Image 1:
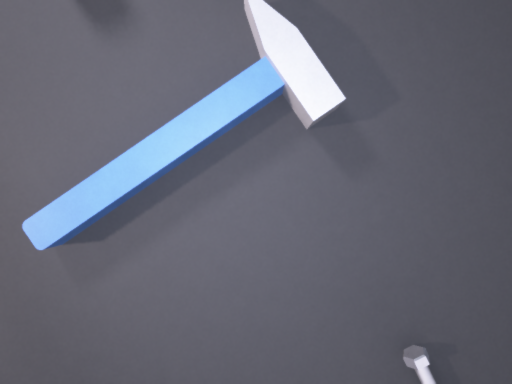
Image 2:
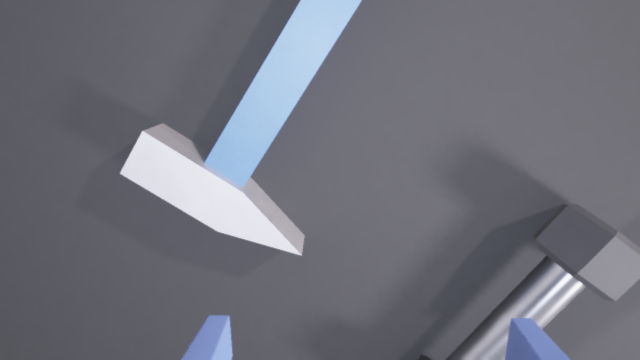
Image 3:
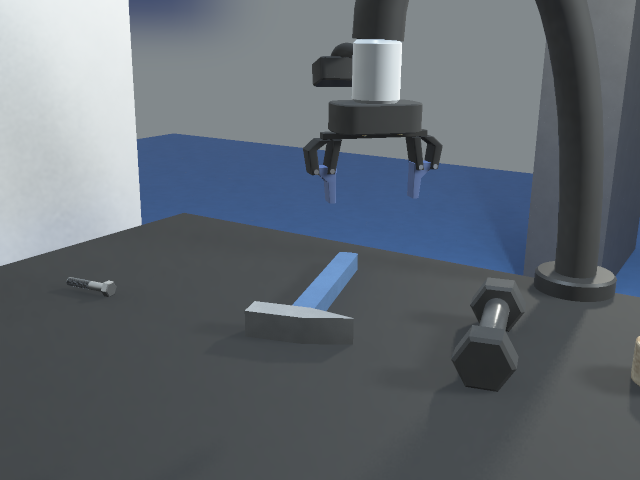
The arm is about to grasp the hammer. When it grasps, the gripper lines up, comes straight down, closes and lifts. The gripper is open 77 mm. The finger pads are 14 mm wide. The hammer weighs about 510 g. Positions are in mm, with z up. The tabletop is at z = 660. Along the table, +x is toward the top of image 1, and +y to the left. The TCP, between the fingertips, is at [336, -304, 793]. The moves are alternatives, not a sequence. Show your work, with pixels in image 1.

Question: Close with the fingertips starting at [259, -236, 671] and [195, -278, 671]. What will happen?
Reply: Open fingertips: [104, 127] and [161, 215]
Their height above the table: 11 mm
Way in: clear.
The fingers overlap it by 9 mm from their tips.
Width at the pads: 23 mm
Once gripped, the pads press on it head-on.
Weight: about 510 g
Center of mass: [276, 78], 125 mm horizontally from the middle of where it's gripped
That's more twist than the pads can resist.
Answer: It swings in the fingers, since they grip too far from its center of mass.

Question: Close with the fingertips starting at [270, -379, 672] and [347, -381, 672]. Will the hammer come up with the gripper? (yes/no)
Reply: Open fingertips: [299, 112] and [302, 7]
Their height above the table: 12 mm
Way in: a finger hits the hammer at [313, 107].
Answer: no
